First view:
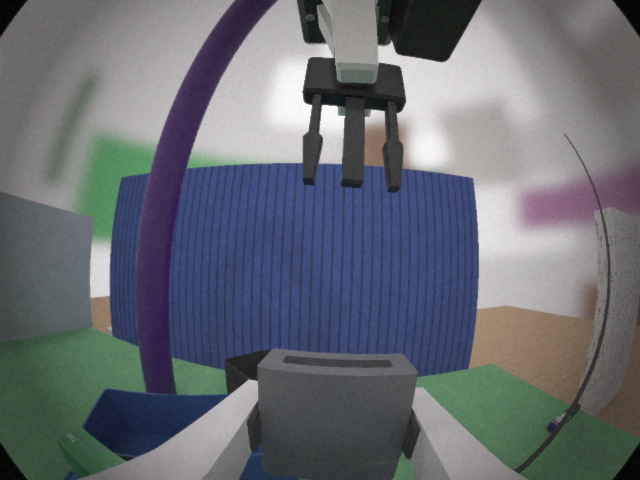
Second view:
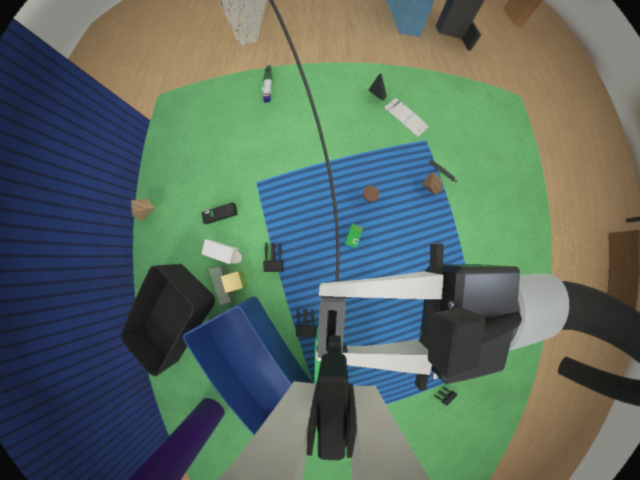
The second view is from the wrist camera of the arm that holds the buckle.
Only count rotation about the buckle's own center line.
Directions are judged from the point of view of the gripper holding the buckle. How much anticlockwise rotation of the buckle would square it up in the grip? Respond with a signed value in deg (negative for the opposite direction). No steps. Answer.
-3.2
